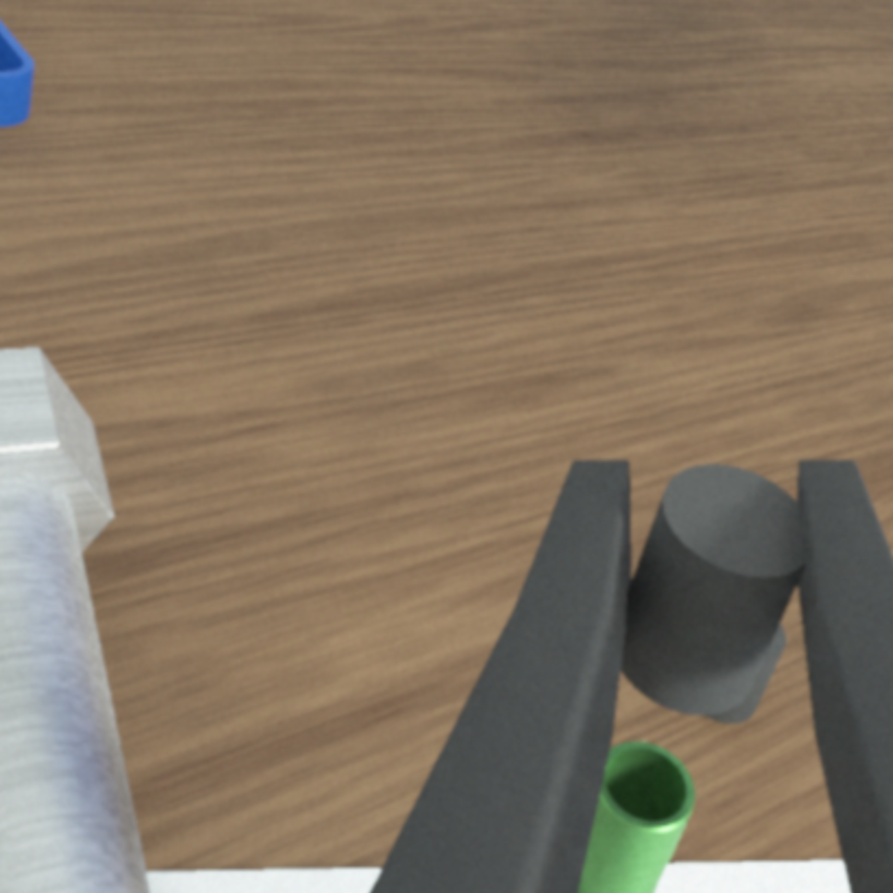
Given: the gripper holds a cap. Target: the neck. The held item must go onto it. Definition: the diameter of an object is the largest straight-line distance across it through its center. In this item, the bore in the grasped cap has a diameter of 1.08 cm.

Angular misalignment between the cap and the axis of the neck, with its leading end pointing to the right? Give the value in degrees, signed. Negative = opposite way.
0
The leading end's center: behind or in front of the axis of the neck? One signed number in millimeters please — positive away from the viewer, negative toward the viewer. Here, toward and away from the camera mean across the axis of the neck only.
6.1
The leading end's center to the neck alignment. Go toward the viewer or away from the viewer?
toward
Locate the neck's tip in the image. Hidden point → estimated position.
(646, 783)
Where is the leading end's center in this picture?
(682, 655)
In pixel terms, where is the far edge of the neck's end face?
(662, 745)
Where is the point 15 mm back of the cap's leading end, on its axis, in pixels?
(728, 543)
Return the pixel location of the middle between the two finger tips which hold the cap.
(713, 519)
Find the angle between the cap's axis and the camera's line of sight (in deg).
46°
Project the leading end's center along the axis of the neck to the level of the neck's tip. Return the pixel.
(650, 732)
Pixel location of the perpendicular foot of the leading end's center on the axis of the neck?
(679, 705)
